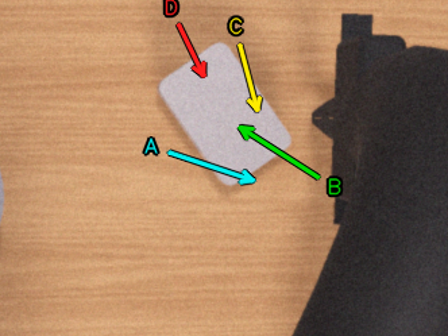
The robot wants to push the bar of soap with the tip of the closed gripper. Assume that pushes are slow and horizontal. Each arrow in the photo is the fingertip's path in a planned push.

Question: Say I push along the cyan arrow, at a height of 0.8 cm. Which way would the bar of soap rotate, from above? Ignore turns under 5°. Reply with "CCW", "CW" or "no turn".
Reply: CCW
